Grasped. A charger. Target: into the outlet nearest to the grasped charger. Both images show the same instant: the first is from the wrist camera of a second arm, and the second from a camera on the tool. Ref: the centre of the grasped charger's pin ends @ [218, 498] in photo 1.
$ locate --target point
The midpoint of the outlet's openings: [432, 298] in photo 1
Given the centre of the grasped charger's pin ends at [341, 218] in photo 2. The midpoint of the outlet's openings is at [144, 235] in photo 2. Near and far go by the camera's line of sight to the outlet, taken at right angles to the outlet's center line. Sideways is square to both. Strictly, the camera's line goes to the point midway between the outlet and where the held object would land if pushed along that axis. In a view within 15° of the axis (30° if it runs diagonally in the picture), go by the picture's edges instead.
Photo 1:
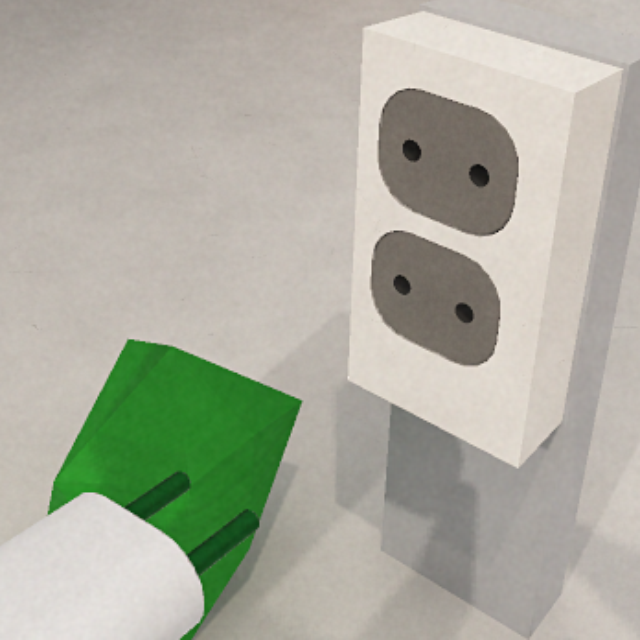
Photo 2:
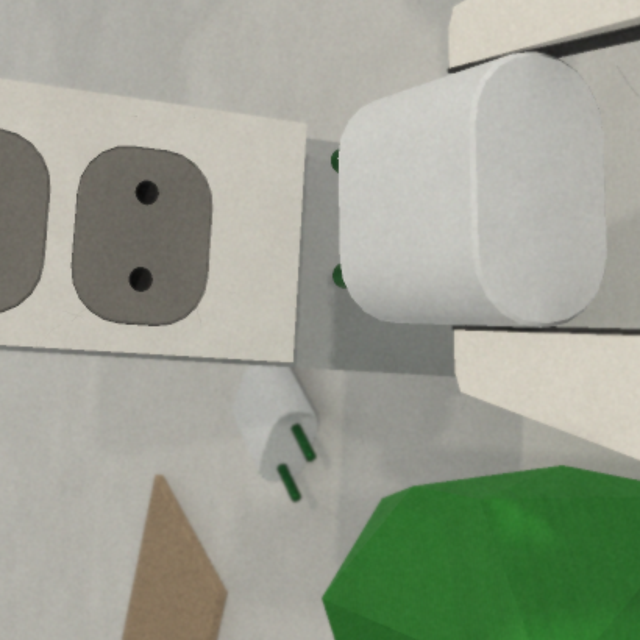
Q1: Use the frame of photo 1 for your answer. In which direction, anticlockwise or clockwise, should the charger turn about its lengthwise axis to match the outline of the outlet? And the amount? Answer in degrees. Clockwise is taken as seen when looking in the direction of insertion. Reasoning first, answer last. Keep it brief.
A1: Across its tip, its midline runs from [177, 475] to [261, 522]
Matched to the outlet, that would run from [177, 471] to [261, 526]
So it's rolled about 5° anticlockwise
Answer: clockwise, 5°
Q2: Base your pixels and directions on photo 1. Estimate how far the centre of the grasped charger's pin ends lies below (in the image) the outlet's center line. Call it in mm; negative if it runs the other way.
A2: 7.6
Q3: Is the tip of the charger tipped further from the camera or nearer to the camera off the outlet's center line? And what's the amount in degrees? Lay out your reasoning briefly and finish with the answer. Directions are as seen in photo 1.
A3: If it were straight, the charger would be seen about 62° from end-on
It's seen about 62° from end-on
Its tail end leans 62 - 62 = 0°
Answer: 0°
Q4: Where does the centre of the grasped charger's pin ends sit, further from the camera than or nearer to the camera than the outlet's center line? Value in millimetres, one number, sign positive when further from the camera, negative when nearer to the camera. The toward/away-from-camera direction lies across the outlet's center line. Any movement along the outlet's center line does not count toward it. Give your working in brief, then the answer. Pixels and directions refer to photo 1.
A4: Photo 1: tip at [218, 498], outlet at [432, 298]
Photo 2: tip at [341, 218], outlet at [144, 235]
Let g be the gap along the axis, d the offset away from photo 1's camera, and s the offset downward in photo 1
s ≈ 7.6 mm
In photo 1 it looks 55.8 mm out along the axis: 0.71 g + 0.7 d - 0.02 s = 55.8
In photo 2 it looks 4.4 mm across the axis (down is positive): 0.84 d - 0.55 s = 4.4
Solving: g = 68.7 mm, d = 10.2 mm
Answer: 10.2
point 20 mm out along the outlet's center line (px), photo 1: [381, 334]
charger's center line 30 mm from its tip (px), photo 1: [79, 600]
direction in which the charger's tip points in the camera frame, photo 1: [0.52, -0.32, 0.79]
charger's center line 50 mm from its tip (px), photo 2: [525, 190]
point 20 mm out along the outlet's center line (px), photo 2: [174, 229]
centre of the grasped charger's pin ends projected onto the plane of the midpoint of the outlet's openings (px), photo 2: [198, 243]
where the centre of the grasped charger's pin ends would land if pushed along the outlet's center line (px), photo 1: [427, 340]
